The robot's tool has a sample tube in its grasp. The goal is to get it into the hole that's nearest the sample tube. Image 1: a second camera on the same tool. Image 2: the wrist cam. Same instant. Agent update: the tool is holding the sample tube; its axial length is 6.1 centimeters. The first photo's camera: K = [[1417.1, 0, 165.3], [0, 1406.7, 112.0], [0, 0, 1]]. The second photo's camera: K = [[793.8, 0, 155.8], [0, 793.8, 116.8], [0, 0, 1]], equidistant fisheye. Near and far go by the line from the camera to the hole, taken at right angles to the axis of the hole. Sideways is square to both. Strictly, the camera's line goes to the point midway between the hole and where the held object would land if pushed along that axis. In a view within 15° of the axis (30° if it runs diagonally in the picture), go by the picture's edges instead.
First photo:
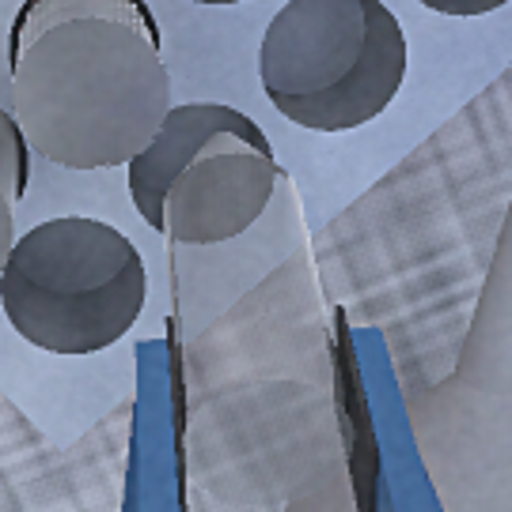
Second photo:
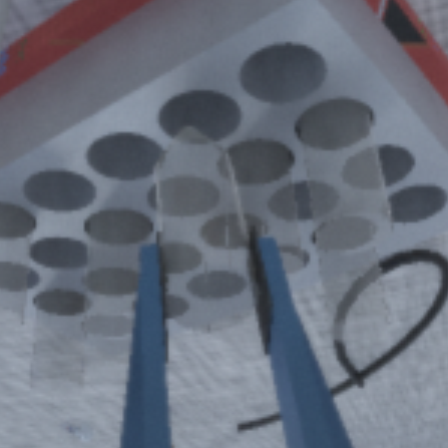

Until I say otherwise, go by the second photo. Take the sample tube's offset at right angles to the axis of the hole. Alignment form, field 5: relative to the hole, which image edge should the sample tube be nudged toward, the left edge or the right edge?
Right edge
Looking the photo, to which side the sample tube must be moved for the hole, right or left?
Right
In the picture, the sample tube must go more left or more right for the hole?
More right
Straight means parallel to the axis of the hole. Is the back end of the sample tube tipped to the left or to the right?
right
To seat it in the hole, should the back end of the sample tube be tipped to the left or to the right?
left
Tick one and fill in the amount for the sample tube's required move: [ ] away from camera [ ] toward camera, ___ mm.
Toward camera, 4.4 mm
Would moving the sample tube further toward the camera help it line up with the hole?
Yes
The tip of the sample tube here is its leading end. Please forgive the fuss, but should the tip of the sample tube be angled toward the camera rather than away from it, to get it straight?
Yes
